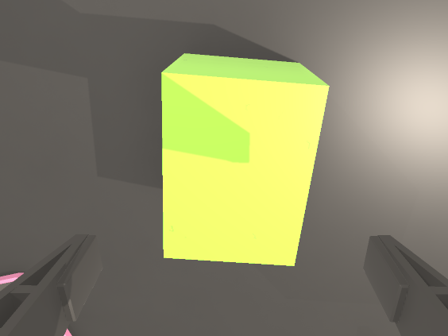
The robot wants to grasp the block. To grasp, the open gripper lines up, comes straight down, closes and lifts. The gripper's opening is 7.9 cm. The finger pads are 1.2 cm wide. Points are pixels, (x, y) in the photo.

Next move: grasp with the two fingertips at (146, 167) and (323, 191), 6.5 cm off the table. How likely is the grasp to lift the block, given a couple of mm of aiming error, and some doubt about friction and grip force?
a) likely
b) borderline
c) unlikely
b
